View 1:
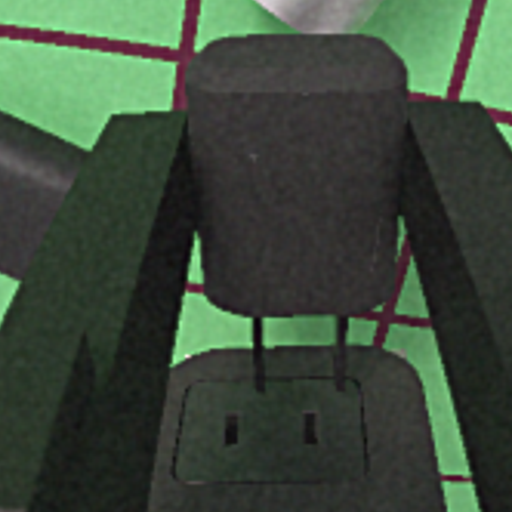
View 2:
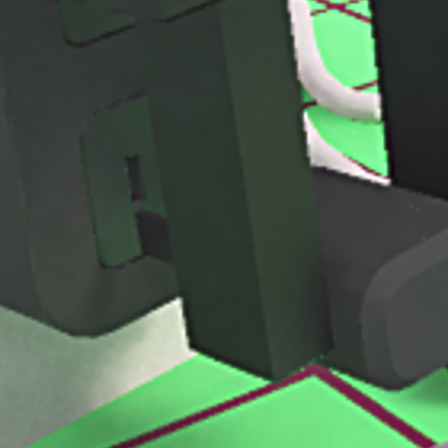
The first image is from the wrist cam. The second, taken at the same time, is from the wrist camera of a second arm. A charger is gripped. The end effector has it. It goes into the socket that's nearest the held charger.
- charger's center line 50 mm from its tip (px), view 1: (296, 85)
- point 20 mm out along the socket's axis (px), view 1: (262, 330)
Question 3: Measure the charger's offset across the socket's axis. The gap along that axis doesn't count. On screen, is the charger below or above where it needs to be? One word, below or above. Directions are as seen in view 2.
below
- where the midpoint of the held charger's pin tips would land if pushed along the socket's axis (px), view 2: (148, 205)
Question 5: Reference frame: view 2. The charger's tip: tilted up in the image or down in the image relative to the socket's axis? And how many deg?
down, 1°
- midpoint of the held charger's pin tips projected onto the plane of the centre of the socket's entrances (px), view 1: (301, 406)
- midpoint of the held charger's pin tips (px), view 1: (300, 380)
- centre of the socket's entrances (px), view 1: (270, 427)
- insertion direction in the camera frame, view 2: [-0.74, -0.22, 0.64]
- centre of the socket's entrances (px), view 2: (169, 163)
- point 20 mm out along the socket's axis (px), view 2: (264, 194)
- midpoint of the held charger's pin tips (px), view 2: (174, 214)
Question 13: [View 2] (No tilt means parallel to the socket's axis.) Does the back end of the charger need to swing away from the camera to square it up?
Yes
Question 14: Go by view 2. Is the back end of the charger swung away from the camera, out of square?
No
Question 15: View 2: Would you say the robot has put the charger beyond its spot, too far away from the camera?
No
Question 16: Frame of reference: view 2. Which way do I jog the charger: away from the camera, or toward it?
away
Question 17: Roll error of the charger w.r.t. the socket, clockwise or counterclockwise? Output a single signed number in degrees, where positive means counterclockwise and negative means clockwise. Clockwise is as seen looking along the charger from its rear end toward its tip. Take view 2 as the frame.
1
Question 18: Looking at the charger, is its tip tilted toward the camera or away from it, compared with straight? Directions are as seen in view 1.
away
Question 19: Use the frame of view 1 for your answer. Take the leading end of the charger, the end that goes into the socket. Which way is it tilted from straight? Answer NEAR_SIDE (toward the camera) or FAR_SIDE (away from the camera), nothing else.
FAR_SIDE
